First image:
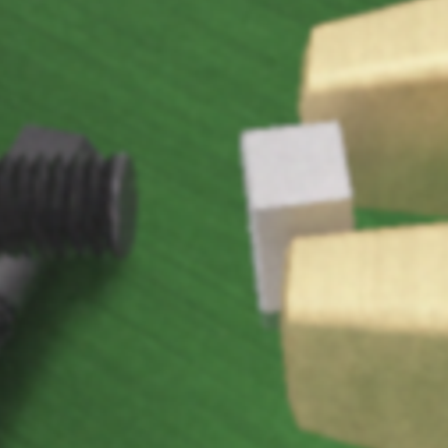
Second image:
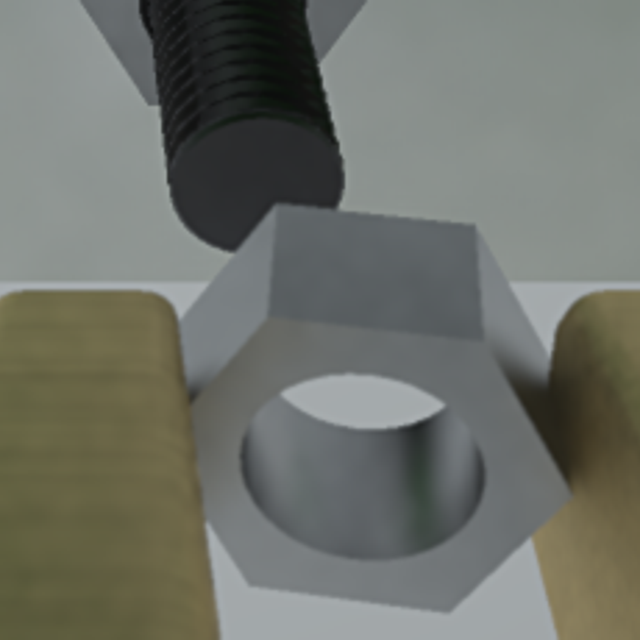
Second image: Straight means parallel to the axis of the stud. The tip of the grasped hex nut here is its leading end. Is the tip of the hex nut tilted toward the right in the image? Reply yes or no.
yes
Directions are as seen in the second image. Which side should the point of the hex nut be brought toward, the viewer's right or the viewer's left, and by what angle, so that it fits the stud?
The viewer's left, 10°
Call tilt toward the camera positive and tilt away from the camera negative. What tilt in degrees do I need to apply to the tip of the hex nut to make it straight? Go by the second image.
+2°
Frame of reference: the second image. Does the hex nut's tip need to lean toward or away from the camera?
It needs to lean toward the camera.
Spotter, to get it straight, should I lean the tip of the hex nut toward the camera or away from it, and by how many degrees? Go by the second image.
Toward the camera, 2°
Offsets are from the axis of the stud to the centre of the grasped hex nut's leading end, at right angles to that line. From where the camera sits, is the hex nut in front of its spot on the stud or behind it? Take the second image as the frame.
behind
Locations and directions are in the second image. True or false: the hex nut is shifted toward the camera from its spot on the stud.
False
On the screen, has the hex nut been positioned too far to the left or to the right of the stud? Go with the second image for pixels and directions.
It has been positioned too far to the right.
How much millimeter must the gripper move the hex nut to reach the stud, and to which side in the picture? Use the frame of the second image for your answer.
2.9 mm to the left
